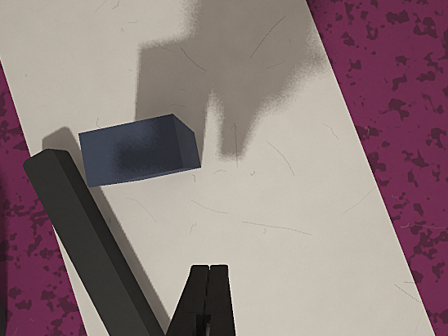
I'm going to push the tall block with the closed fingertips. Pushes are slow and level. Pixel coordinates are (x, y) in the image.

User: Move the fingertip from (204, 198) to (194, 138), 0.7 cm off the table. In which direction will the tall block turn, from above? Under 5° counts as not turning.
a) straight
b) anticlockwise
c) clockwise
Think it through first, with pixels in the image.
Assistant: In the image, it goes mostly up.
The center of mass is at (152, 154). Projected to the push's height, it's at (164, 156).
The push's line passes right of the center of mass.
Pushing up, right of the center of mass, turns it counterclockwise.
Answer: b
